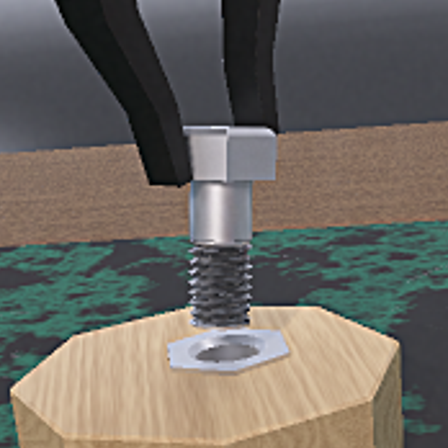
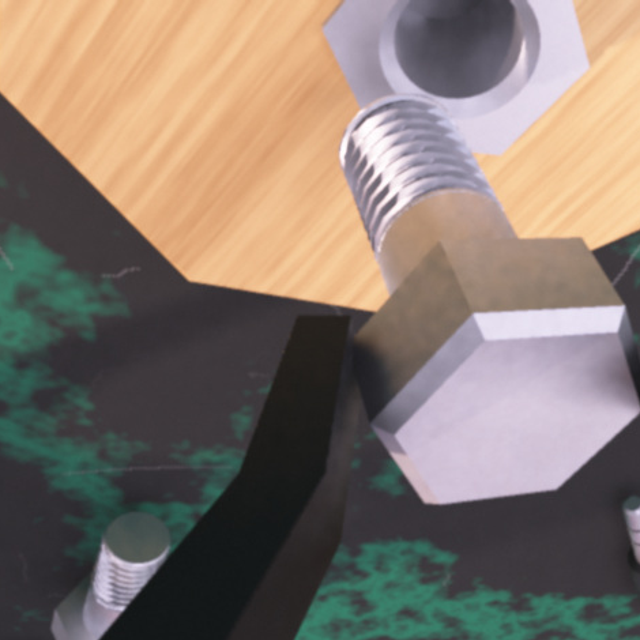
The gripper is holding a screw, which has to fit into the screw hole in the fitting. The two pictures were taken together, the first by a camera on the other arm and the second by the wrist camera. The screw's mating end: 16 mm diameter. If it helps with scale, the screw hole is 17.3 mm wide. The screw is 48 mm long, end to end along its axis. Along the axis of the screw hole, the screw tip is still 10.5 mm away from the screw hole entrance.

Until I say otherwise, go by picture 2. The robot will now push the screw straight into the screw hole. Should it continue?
No. Swing the screw's back end 10° left, pivoting on its tip. Move the screw 9.9 mm right and 6.2 mm closer to the camera. Then slide it straight in.
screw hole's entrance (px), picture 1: (226, 348)
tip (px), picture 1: (219, 325)
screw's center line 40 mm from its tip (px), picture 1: (221, 163)
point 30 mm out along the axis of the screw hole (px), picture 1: (216, 237)
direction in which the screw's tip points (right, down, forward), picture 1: [-0.01, 0.96, 0.27]
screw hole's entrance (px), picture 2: (460, 49)
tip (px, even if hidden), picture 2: (399, 145)
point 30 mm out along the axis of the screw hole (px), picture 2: (491, 185)
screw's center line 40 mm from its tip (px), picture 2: (496, 360)
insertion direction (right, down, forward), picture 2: [-0.14, -0.70, 0.70]
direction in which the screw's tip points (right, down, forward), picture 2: [-0.31, -0.66, 0.68]
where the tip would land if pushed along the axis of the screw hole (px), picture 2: (394, 101)
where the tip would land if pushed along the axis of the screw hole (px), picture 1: (223, 363)
